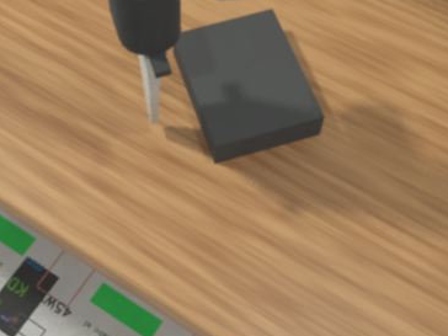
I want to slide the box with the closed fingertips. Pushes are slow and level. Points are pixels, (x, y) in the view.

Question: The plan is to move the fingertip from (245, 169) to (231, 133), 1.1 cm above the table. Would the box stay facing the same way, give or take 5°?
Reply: No
